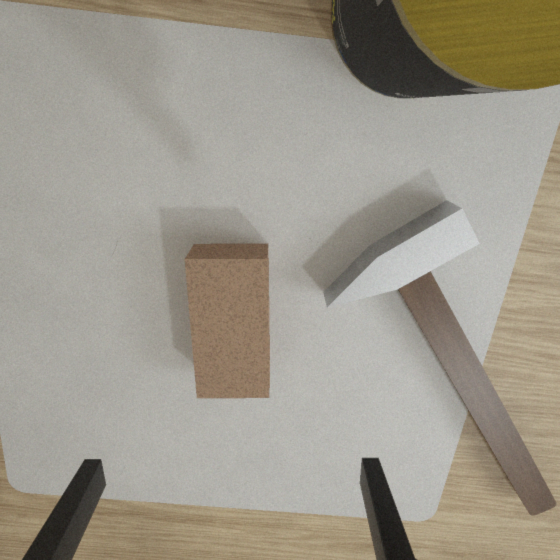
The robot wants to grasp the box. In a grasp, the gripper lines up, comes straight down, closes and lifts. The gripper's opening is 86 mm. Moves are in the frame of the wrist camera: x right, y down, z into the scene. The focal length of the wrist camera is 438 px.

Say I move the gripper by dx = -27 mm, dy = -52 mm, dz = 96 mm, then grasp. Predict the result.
It's held firmly, and lifts cleanly.

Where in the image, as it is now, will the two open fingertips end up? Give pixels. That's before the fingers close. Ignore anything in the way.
(125, 302) and (280, 301)

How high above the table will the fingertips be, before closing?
7 mm
